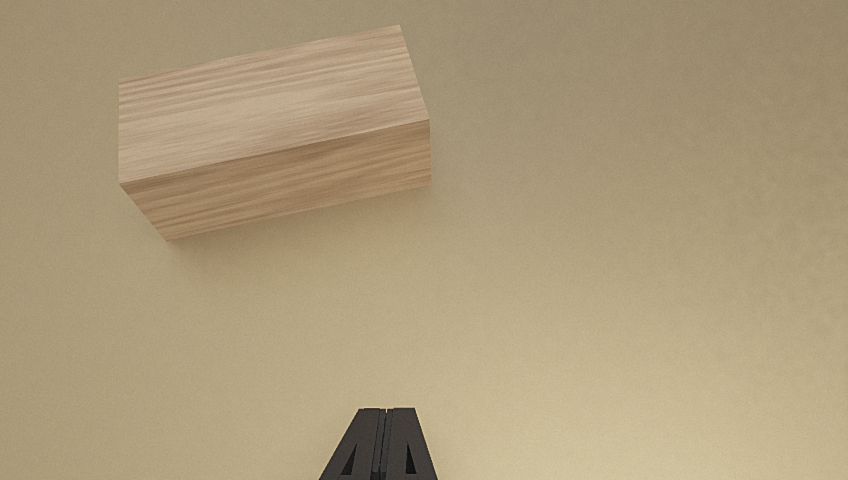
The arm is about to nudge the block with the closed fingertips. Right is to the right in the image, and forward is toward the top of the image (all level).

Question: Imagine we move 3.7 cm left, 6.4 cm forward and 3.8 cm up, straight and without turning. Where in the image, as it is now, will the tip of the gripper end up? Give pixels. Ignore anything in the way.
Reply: [180, 47]

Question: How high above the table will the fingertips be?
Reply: 4.8 cm

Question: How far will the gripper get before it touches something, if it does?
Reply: All the way
